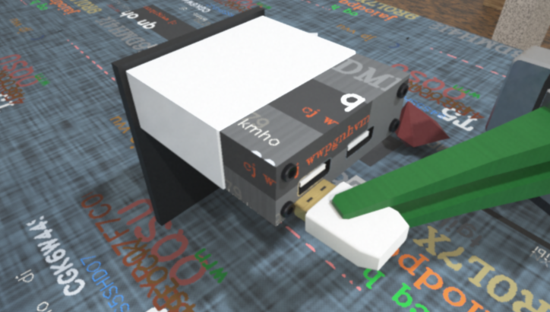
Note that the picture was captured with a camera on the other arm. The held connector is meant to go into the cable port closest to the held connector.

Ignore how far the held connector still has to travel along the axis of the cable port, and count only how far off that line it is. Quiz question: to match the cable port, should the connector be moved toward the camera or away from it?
Toward it
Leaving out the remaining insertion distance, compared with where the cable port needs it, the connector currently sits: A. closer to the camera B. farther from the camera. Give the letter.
B
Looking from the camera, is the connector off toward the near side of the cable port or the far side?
Far side
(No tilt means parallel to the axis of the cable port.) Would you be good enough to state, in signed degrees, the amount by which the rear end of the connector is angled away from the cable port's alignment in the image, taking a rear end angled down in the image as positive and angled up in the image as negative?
-2°
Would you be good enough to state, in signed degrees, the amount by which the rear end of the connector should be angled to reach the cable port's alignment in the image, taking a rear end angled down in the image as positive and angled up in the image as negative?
+2°
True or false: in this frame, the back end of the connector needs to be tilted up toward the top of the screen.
False
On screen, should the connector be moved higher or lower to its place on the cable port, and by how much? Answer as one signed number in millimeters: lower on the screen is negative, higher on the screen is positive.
+7.5 mm
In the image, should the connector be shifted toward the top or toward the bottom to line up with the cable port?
Toward the top
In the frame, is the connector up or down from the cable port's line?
It's down from the line in the frame.
